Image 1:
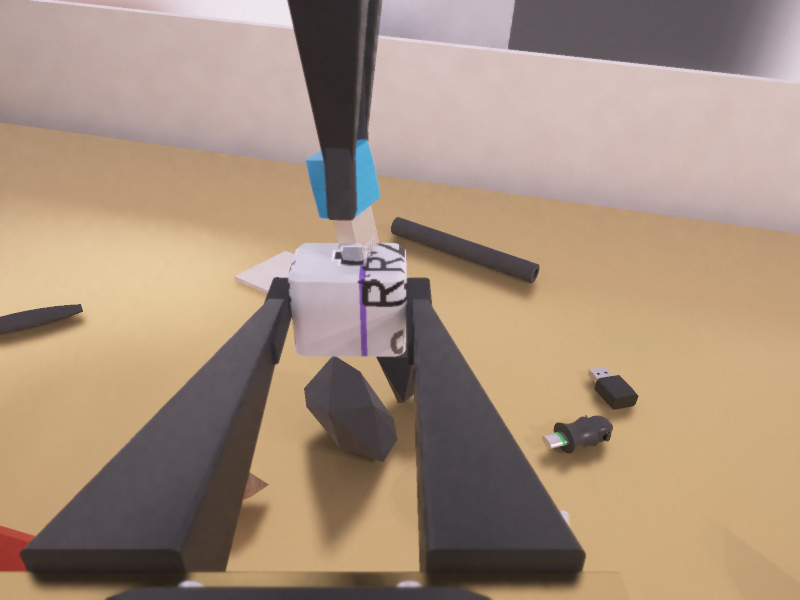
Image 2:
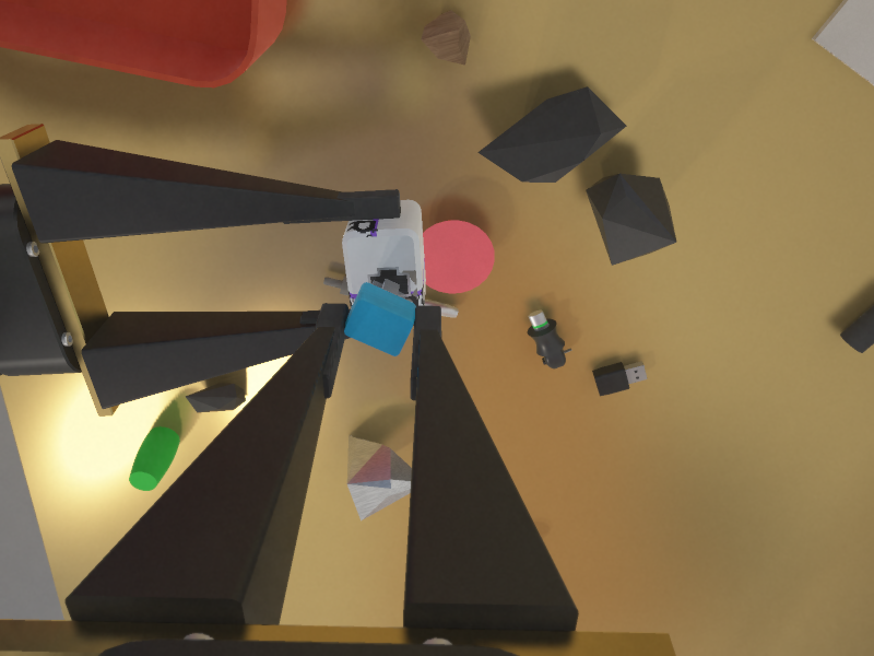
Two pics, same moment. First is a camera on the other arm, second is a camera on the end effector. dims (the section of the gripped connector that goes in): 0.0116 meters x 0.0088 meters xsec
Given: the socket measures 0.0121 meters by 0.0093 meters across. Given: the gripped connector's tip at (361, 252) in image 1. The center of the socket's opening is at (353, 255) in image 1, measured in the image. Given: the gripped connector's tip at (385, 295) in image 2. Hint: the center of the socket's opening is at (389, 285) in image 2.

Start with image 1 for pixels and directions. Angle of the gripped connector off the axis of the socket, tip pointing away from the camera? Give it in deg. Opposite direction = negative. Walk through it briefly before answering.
Tip at (361, 252)
10 mm back along its center line: (354, 222)
If it were straight, that would be at (360, 222)
The difference has a component of 0.5 px away from the camera
At about 1.34 px/mm, that's 0.5 / 1.34 = 0.4 mm
Its back end leans asin(0.4 / 10) = 2° that way, so its tip points towards the camera
Answer: -2

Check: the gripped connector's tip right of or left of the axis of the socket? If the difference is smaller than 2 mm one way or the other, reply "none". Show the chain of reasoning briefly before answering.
Tip at (361, 252), socket at (353, 255)
Gap along the axis ≈ 1.8 mm
Pushed straight in, it lands at (361, 257)
Its miss has a component of 8.6 px right
Scale that way ≈ 3.19 px/mm
Offset = 8.6 / 3.19 = 2.7 mm
Answer: Right

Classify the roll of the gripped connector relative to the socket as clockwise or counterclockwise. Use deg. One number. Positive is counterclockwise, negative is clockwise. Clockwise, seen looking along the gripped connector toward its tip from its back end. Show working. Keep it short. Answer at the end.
Across its tip, its midline runs from (349, 251) to (373, 253)
Matched to the socket, that would run from (347, 254) to (375, 249)
So it's rolled about 28° clockwise
Answer: -28

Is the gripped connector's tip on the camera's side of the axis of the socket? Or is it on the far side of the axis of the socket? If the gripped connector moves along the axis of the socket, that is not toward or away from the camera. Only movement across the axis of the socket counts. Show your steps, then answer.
Image 1: tip at (361, 252), socket at (353, 255)
Image 2: tip at (385, 295), socket at (389, 285)
Let g be the gap along the axis, d the offset away from image 1's camera, and s the offset to the right in image 1
s ≈ 2.7 mm
In image 1 it looks 0.9 mm out along the axis: 0.89 g + 0.45 d = 0.9
In image 2 it looks -0.7 mm across the axis (right is positive): 0.96 d + 0.28 s = -0.7
Solving: g = 1.8 mm, d = -1.5 mm
Answer: Camera's side
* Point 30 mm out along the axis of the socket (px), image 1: (349, 163)
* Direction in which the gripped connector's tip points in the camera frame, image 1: [0.18, 0.85, 0.49]
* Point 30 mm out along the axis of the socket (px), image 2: (382, 331)
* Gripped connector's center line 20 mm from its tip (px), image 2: (381, 314)
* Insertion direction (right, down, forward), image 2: [0.00, -0.50, 0.87]
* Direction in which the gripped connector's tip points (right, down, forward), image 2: [-0.01, -0.33, 0.94]
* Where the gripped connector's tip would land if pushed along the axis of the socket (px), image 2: (386, 293)
